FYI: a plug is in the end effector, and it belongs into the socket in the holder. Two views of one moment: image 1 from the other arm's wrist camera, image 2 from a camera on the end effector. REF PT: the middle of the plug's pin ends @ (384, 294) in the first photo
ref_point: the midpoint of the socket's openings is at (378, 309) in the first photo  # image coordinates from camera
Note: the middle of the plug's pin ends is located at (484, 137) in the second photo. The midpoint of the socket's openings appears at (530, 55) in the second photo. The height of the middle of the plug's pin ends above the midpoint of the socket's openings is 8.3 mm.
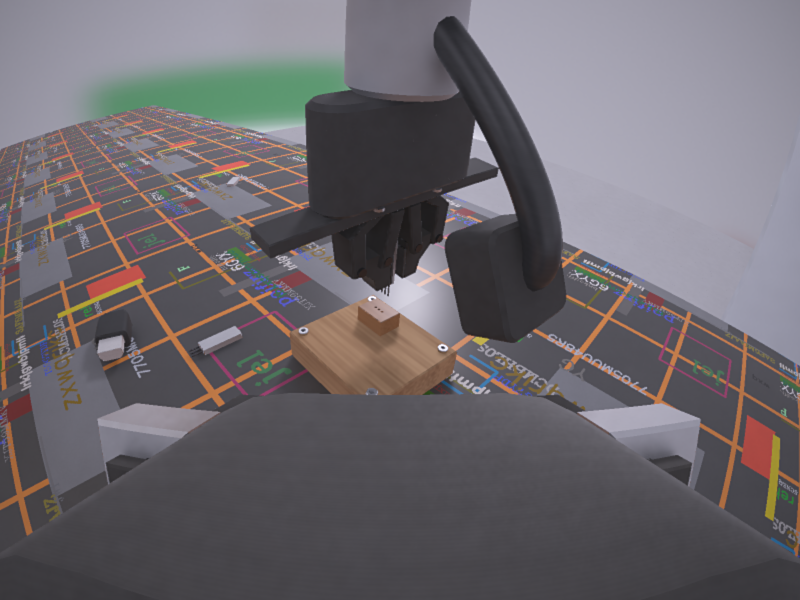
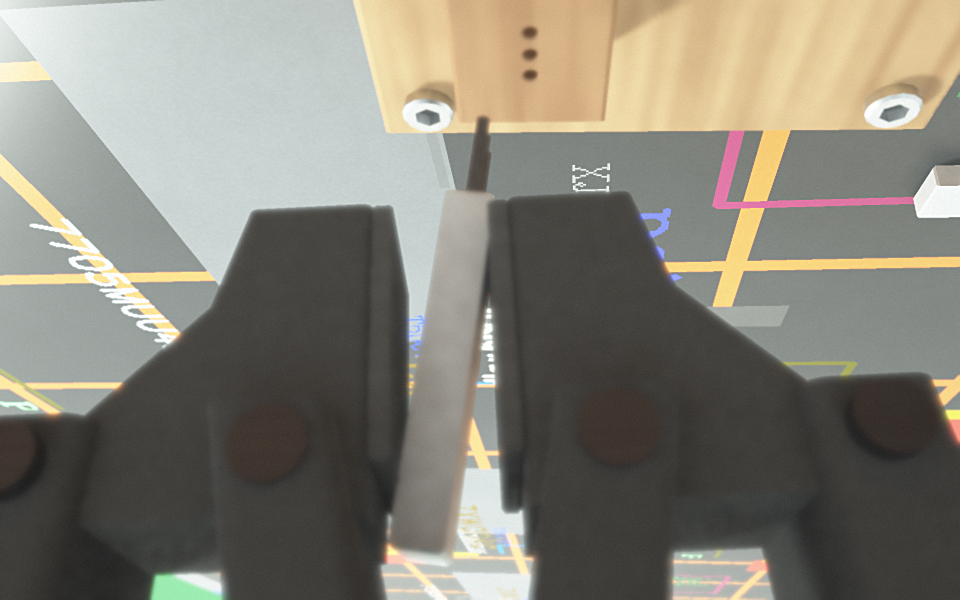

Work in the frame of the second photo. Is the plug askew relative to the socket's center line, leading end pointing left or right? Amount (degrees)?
Right, 5°

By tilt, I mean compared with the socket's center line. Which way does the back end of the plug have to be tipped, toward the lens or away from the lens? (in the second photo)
Toward the lens

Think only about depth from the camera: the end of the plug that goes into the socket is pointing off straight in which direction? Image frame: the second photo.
Toward the camera

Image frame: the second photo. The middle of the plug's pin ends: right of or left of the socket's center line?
Left

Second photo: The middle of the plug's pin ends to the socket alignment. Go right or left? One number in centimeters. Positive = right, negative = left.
0.4

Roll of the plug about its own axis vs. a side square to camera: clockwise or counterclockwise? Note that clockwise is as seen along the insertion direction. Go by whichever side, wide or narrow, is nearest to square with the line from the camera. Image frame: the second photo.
Counterclockwise

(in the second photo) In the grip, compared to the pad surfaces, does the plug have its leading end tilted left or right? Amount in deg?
Right, 10°

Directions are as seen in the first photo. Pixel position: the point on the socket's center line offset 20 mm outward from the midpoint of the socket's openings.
(380, 277)

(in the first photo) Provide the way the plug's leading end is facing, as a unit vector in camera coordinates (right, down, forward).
[-0.09, 0.89, 0.45]

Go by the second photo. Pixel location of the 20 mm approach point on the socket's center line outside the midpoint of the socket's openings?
(527, 267)

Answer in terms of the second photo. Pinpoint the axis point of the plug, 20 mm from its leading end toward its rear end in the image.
(448, 378)

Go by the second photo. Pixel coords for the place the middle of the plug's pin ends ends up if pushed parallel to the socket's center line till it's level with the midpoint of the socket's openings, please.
(487, 55)

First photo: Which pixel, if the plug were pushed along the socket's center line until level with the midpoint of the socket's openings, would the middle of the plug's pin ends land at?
(383, 307)

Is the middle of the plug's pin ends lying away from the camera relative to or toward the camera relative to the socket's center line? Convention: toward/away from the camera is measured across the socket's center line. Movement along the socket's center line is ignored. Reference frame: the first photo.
Away

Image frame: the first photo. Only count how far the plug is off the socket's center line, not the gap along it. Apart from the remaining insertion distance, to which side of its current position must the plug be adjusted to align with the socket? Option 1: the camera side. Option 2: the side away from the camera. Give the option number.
1
